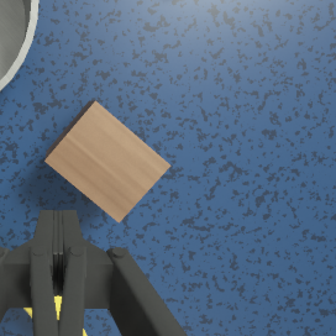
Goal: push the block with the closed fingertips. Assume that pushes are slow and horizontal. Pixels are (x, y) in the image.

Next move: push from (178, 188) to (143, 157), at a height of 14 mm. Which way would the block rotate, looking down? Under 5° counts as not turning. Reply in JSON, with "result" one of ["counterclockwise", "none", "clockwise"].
{"result": "counterclockwise"}
